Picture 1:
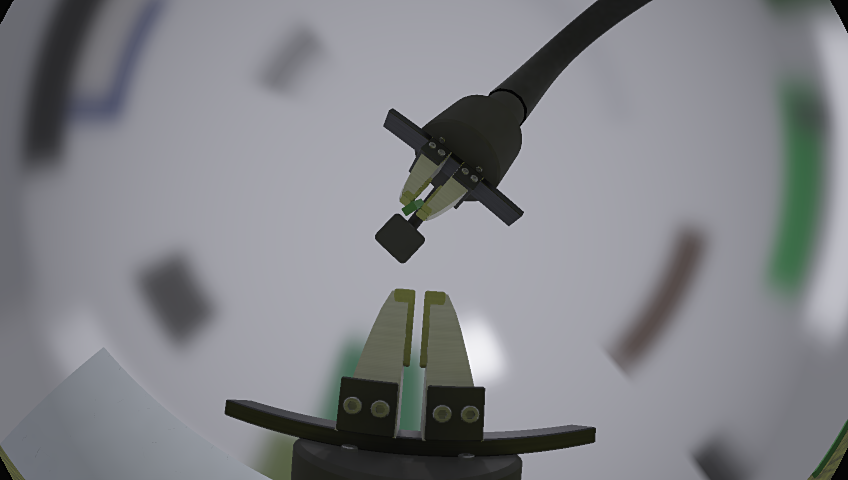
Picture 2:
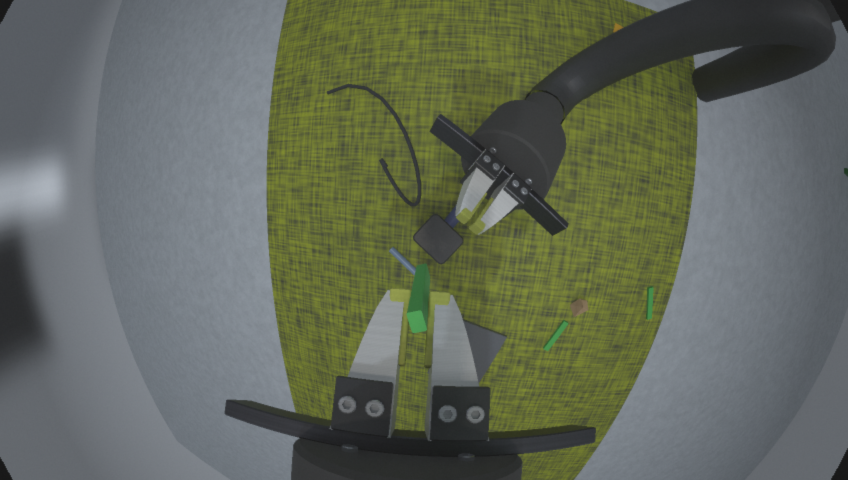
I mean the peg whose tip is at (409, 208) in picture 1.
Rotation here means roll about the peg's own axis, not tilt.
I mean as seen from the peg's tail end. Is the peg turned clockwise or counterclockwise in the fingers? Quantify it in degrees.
18.2° counterclockwise
